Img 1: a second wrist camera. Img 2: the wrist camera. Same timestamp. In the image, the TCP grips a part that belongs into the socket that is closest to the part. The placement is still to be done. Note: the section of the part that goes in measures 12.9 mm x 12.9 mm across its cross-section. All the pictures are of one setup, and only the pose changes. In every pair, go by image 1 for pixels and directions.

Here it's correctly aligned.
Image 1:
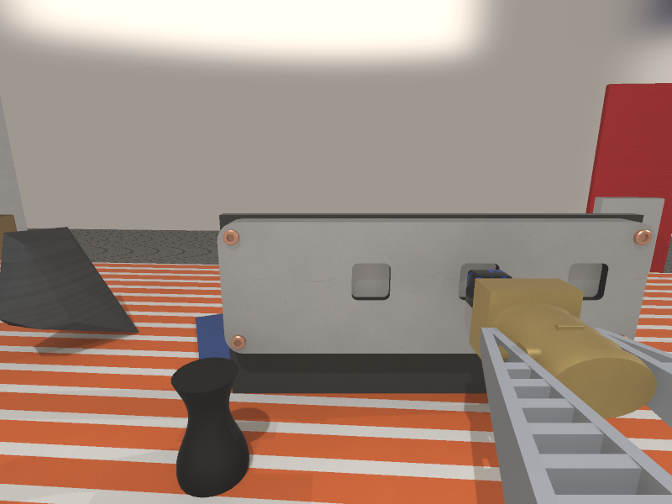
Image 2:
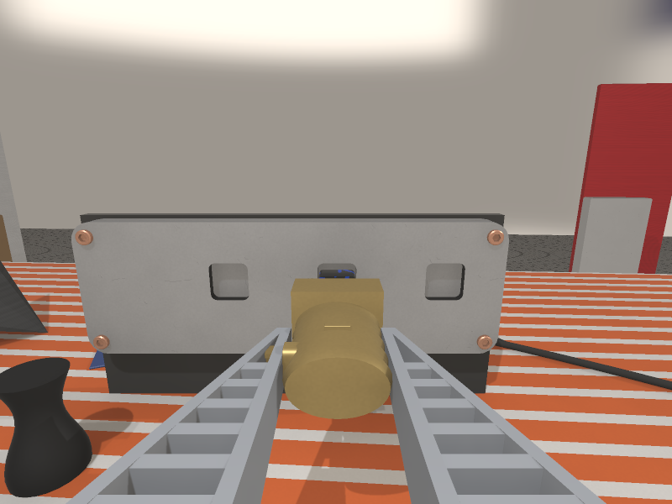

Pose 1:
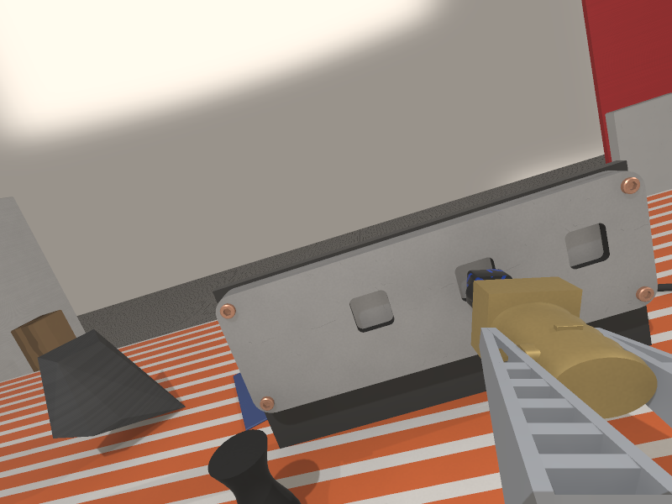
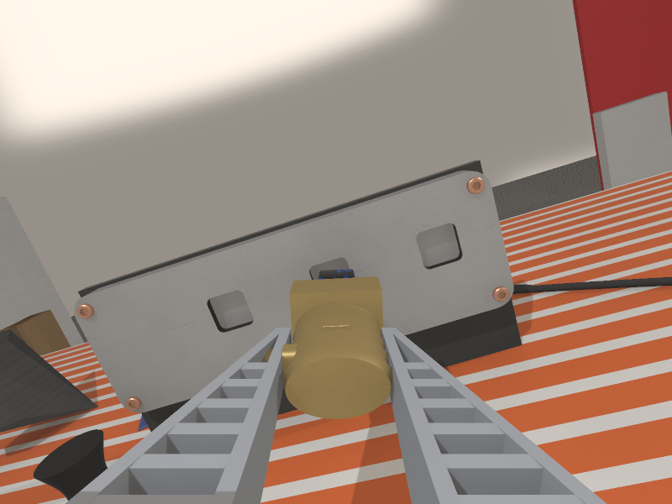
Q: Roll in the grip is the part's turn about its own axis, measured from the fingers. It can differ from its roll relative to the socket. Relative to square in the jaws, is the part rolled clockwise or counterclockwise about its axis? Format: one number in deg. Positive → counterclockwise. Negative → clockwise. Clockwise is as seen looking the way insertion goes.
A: 3
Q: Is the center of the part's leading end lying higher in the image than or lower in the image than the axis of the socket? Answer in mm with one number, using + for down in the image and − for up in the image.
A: 1.7
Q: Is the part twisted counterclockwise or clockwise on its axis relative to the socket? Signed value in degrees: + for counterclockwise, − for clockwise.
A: -15
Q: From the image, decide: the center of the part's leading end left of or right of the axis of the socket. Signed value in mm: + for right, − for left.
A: 1.7
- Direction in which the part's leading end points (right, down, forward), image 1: [0.00, -0.24, 0.97]
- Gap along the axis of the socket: 2.0 mm

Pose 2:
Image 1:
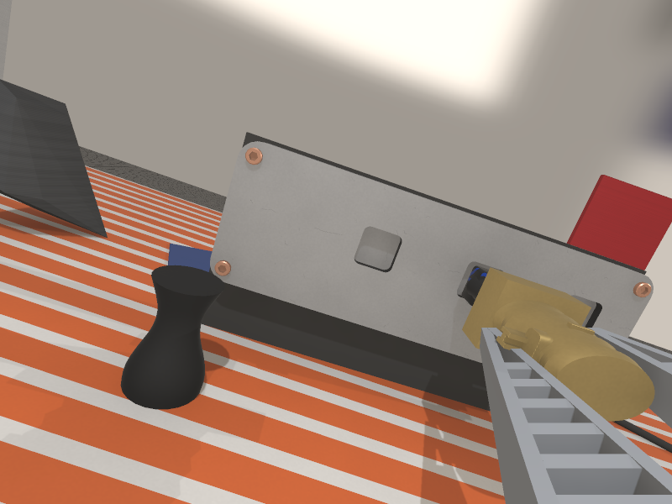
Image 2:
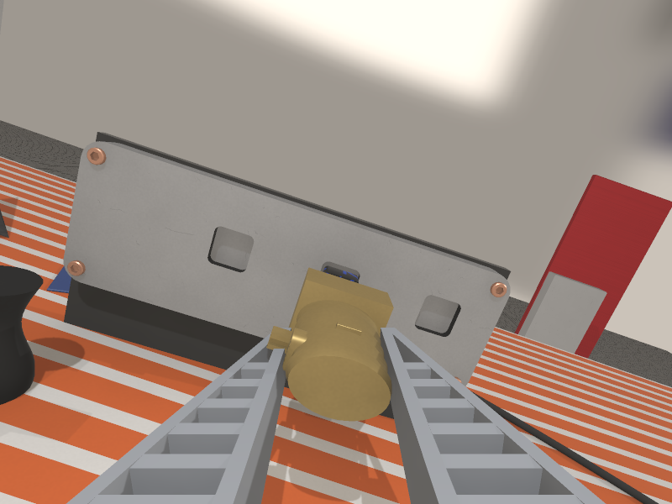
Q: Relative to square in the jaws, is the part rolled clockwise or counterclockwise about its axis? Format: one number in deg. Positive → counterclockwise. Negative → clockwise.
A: -19
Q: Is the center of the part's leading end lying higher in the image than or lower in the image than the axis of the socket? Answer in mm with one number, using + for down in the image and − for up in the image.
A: -0.2
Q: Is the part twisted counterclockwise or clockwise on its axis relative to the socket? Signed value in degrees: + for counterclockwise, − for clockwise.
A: 0
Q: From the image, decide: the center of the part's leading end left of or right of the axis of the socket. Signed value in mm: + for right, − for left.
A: -0.1
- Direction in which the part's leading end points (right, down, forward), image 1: [-0.01, -0.24, 0.97]
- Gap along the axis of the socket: 2.5 mm
